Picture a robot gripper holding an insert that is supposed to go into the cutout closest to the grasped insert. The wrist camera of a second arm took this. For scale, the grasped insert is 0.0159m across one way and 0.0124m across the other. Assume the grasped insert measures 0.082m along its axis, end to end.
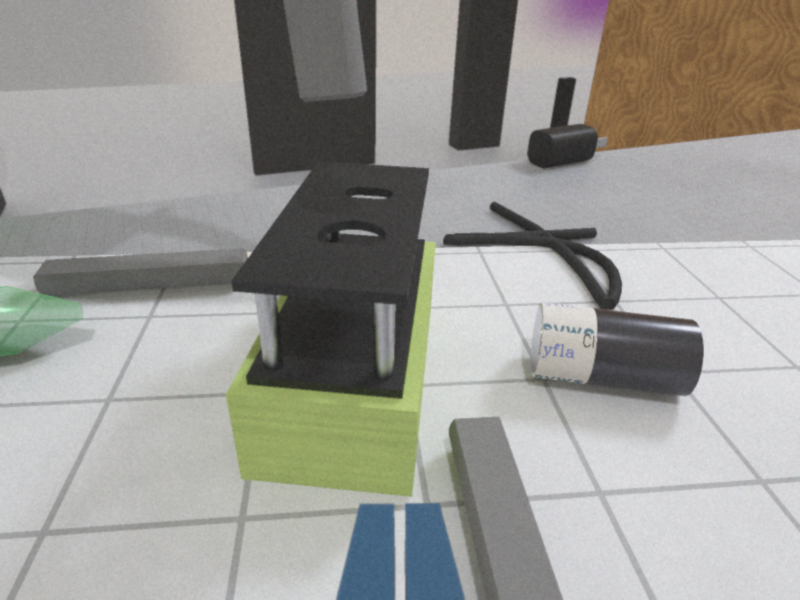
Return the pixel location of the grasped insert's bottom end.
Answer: (334, 98)
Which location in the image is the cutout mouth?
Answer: (351, 234)
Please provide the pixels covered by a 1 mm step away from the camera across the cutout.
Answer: 1.6
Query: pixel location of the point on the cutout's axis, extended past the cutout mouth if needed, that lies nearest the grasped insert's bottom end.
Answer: (349, 101)
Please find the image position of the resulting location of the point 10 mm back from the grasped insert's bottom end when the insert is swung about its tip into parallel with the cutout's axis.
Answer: (332, 52)
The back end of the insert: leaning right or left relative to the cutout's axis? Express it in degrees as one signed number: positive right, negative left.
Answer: -6.9
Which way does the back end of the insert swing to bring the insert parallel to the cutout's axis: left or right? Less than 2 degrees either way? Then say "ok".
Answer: right
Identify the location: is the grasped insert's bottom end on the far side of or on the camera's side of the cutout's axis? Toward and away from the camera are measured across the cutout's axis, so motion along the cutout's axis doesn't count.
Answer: far side
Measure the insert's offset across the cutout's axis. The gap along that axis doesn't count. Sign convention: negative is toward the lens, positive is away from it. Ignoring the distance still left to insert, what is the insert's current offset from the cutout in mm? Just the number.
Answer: 3.7
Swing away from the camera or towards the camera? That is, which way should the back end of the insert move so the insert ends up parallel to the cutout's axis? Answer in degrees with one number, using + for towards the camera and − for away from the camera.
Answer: 7.7
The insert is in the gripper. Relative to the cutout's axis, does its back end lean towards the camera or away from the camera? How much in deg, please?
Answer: 7.7 degrees away
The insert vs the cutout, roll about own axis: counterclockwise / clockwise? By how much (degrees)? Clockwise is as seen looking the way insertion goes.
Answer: 11.2 degrees clockwise
